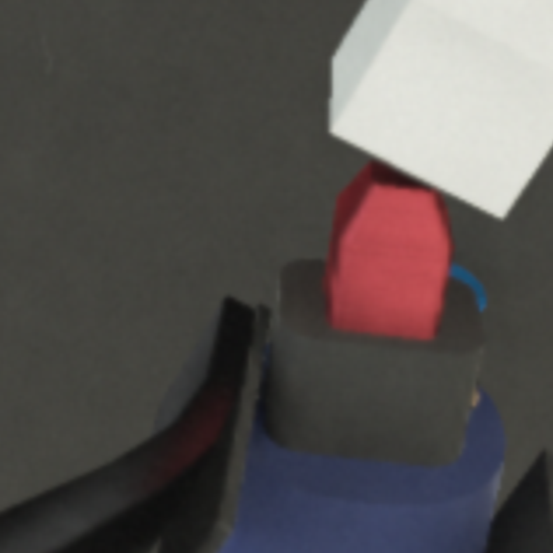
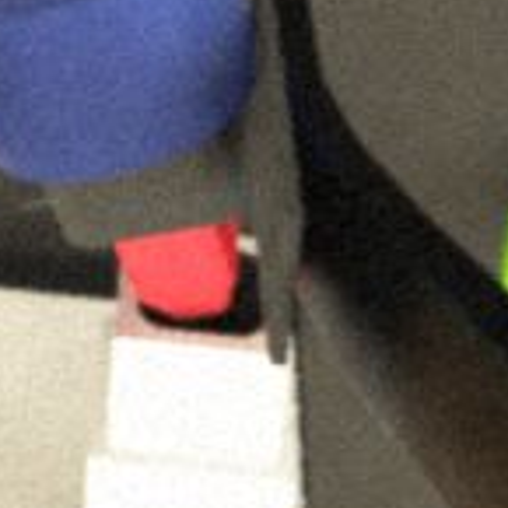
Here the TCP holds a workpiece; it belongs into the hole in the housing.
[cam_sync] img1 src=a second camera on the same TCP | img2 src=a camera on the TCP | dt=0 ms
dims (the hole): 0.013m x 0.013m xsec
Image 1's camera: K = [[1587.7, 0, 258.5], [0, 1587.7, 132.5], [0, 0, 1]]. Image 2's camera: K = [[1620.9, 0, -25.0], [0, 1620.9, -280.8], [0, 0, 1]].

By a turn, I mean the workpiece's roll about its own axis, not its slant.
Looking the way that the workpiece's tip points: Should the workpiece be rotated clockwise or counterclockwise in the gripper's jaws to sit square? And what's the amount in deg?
5 degrees counterclockwise
